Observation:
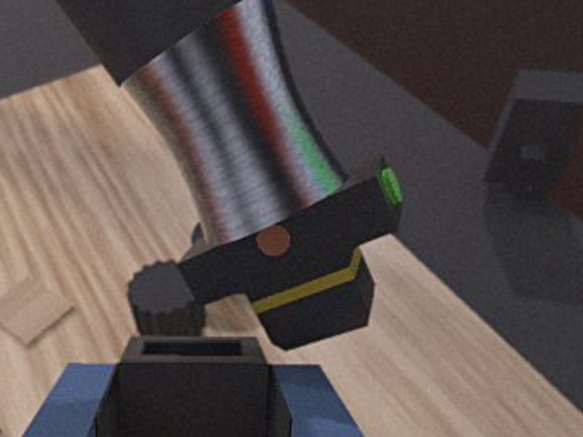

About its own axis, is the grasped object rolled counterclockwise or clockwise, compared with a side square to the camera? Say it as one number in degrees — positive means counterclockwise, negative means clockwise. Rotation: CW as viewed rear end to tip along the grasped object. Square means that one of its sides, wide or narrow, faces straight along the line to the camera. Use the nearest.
-19

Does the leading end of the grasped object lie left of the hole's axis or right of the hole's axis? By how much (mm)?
29.4 mm right

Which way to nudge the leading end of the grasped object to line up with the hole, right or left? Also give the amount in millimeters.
29.4 mm left

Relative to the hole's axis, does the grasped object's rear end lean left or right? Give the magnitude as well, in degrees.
28° left

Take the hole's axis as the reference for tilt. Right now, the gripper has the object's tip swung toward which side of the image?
Right

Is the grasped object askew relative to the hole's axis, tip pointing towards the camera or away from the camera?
Away

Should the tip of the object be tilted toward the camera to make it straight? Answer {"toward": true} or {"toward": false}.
{"toward": true}

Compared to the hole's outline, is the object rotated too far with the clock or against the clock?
with
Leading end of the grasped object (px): [329, 326]
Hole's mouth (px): [193, 347]
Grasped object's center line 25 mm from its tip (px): [279, 223]
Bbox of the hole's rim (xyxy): [142, 340, 244, 355]
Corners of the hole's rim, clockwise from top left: [146, 340], [240, 340], [244, 355], [142, 354]
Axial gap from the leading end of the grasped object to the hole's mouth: 5.5 mm
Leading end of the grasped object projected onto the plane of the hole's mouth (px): [327, 351]
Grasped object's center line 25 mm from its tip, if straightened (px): [338, 206]
